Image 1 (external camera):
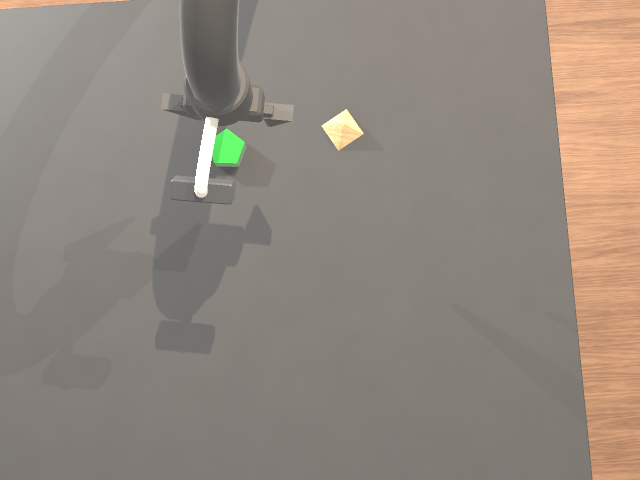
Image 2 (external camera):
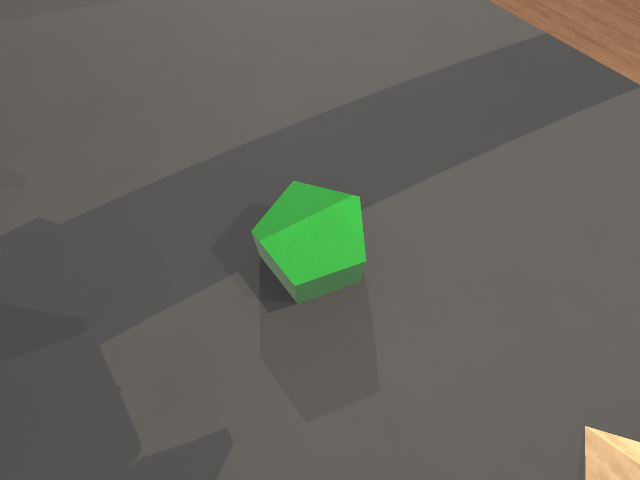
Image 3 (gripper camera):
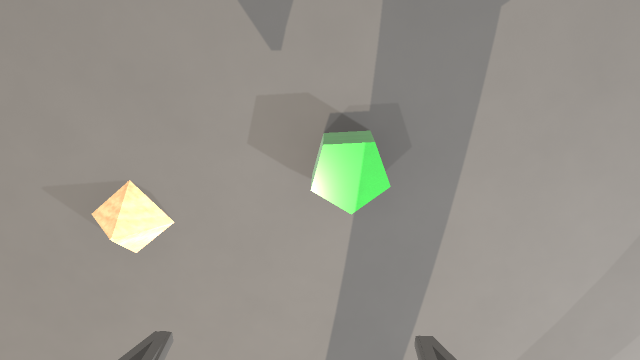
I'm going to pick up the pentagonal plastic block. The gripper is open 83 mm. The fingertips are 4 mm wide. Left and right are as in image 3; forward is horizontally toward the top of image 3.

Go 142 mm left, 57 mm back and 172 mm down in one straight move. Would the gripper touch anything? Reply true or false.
true
